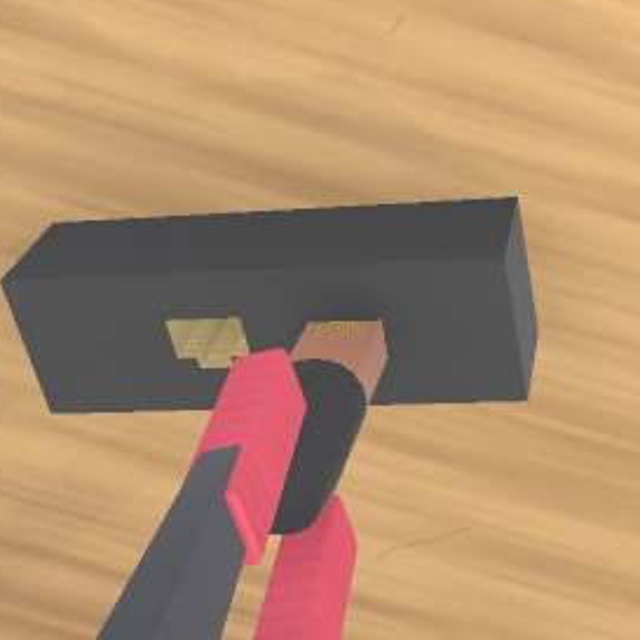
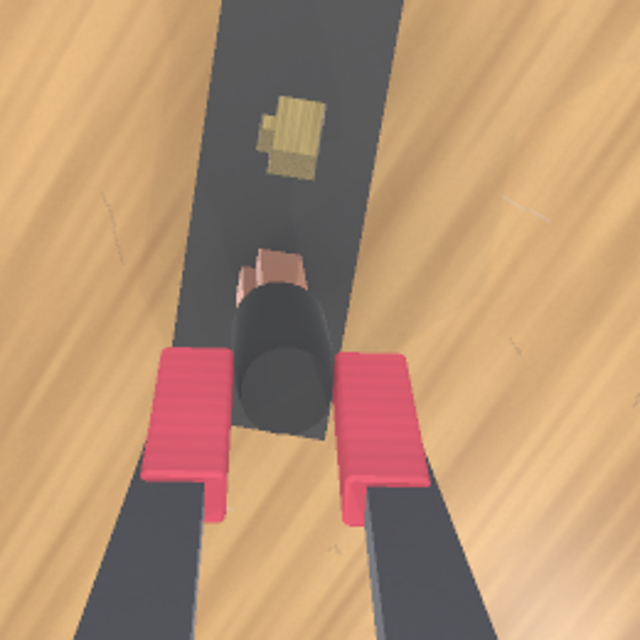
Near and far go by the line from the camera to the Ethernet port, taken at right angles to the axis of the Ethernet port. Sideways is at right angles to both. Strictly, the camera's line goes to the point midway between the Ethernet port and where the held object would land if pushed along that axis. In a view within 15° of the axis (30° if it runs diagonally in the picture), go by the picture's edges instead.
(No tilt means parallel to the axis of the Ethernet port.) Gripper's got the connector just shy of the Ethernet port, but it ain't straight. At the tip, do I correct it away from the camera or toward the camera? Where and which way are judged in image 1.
Toward

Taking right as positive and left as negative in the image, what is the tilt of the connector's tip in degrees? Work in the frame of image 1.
3°

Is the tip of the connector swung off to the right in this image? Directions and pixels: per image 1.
Yes.

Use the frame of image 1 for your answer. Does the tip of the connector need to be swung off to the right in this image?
No.

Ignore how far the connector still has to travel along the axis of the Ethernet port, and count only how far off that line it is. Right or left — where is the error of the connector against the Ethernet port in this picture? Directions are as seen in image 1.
Right

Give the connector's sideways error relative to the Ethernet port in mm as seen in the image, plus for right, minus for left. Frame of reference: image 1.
+20 mm

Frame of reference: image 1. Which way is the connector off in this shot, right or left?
It's off to the right.

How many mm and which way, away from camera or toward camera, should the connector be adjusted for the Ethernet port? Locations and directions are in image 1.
13 mm away from the camera.

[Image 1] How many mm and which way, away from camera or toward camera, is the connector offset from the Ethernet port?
13 mm toward the camera.
